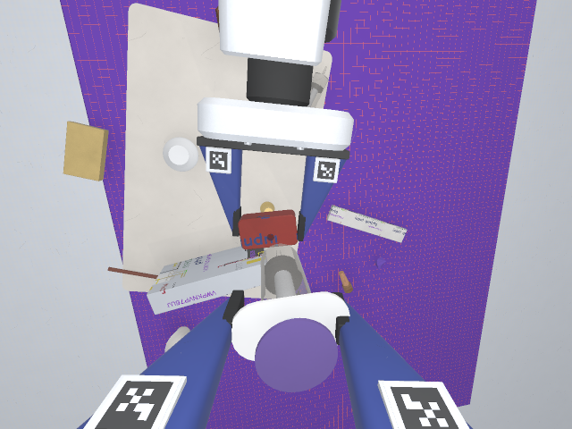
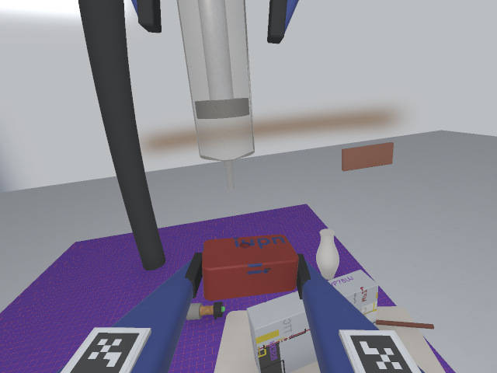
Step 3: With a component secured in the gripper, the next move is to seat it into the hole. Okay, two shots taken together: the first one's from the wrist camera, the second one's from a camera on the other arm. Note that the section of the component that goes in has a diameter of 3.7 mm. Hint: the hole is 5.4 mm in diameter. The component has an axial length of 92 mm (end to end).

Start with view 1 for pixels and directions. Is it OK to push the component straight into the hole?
Not yet. Tilt the component's tail end 4.9° left and 2.3° away from the camera, pivoting on its tip. Shift the component 6.2 mm left and 1.4 mm away from the camera. Then guide it straight in.
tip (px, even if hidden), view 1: (278, 252)
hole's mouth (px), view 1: (270, 237)
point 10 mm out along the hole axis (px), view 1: (269, 242)
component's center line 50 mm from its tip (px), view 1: (285, 291)
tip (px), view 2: (231, 188)
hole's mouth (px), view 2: (245, 245)
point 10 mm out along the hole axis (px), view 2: (245, 226)
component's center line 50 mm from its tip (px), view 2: (217, 58)
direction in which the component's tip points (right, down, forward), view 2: [0.06, 0.93, 0.35]
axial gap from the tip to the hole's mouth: 28.7 mm
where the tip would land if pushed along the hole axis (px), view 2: (231, 246)
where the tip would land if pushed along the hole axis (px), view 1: (279, 236)

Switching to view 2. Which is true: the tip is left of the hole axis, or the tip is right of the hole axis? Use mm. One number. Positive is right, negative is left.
-6.3
